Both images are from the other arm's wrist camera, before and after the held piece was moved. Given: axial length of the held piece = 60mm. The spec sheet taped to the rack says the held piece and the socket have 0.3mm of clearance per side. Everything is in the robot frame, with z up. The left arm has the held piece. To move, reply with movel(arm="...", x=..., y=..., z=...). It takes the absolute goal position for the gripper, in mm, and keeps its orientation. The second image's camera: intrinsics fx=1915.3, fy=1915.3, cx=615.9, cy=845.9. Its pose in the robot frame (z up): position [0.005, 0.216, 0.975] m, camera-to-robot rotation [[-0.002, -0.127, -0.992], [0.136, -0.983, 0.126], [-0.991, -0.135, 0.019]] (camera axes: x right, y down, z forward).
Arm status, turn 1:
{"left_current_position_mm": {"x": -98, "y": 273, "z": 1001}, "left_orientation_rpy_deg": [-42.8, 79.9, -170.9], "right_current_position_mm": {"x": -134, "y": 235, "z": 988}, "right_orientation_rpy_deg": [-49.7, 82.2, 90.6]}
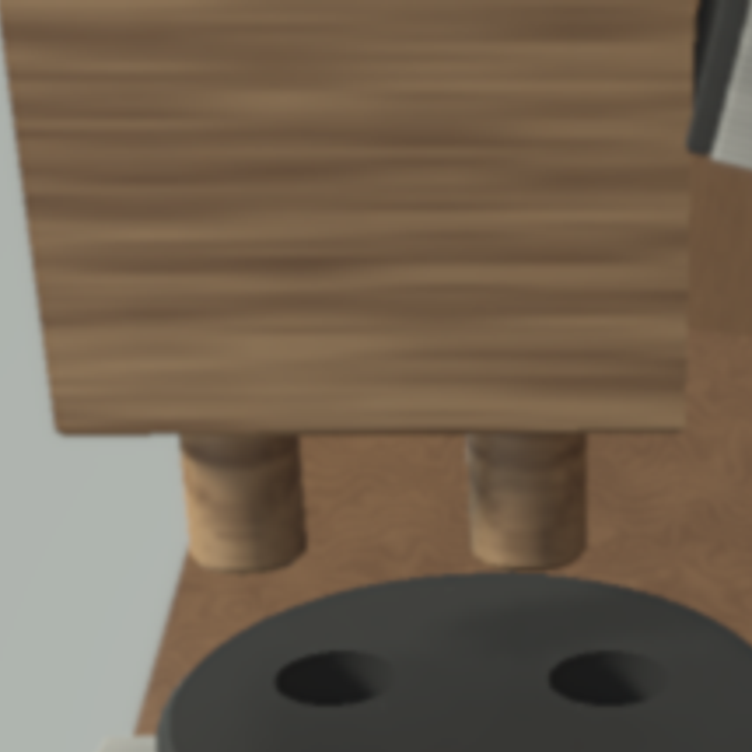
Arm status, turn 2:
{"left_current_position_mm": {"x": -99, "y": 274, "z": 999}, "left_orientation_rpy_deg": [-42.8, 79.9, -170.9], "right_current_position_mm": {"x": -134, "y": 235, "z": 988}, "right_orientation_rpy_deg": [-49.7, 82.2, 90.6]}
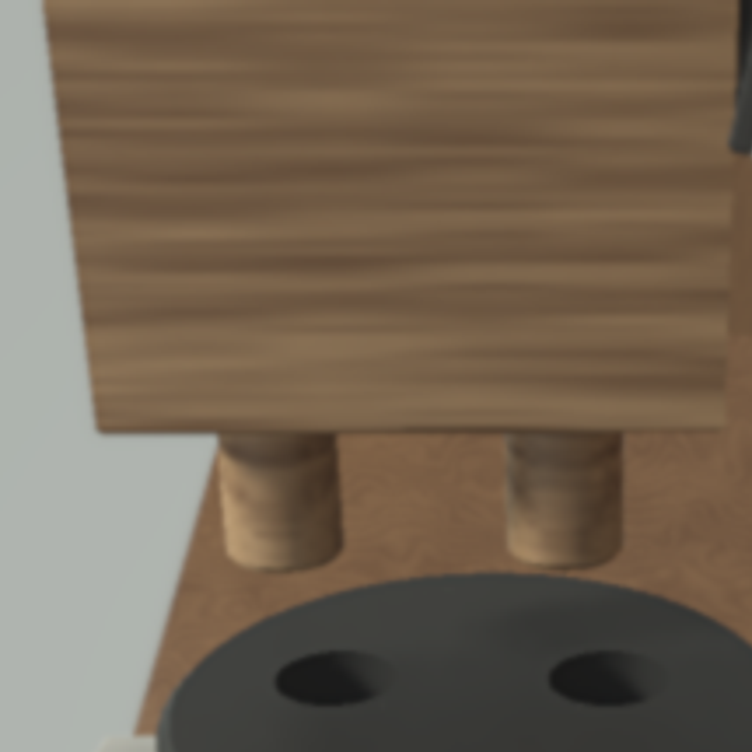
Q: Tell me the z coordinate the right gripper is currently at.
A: 988 mm

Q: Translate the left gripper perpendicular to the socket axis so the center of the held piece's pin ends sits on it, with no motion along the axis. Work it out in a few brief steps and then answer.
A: Now at {"x": -99, "y": 274, "z": 999}
Move by {"x": 2, "y": -1, "z": -3}
x: -99 + 2 = -97
y: 274 - 1 = 273
z: 999 - 3 = 996
Answer: movel(arm="left", x=-97, y=273, z=996)
